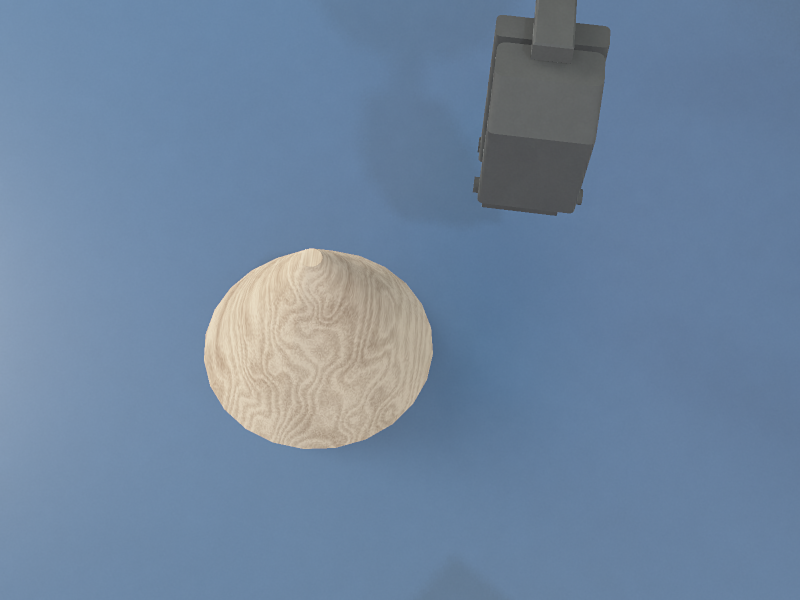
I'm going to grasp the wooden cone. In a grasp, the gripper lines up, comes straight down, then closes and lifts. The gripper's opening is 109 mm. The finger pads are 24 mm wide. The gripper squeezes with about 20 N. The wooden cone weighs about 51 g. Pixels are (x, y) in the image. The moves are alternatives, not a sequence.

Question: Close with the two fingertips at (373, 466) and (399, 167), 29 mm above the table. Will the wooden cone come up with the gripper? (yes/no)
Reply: no

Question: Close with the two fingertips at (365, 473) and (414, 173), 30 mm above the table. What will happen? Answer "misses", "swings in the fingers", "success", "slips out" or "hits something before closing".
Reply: slips out

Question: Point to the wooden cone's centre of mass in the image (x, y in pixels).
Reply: (317, 322)
